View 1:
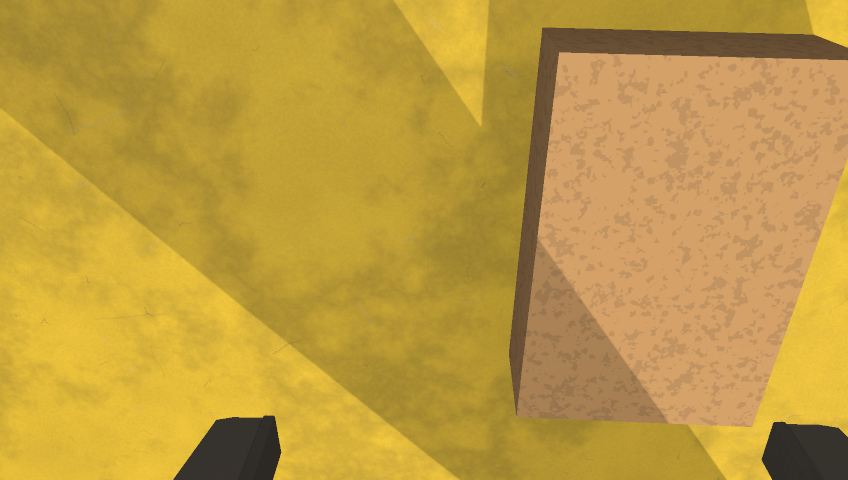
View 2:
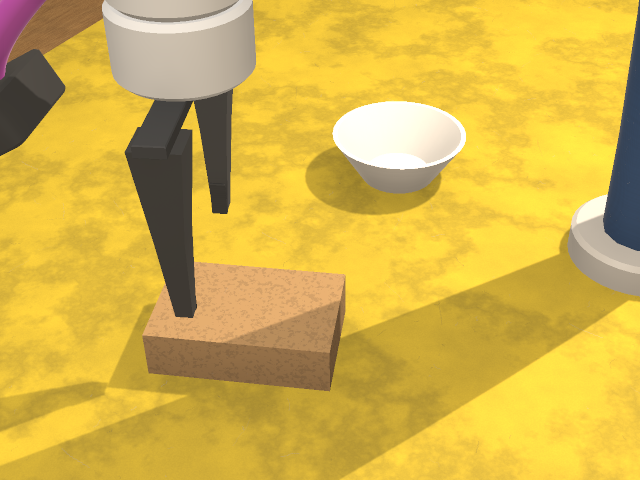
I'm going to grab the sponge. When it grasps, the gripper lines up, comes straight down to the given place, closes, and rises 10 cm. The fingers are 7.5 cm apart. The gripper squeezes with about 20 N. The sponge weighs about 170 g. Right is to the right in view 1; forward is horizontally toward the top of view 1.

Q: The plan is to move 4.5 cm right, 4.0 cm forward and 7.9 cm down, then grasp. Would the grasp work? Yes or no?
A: Yes

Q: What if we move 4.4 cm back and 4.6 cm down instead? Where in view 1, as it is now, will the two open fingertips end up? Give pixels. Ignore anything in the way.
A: (341, 425) and (640, 429)

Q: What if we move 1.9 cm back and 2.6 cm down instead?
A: (318, 407) and (687, 411)
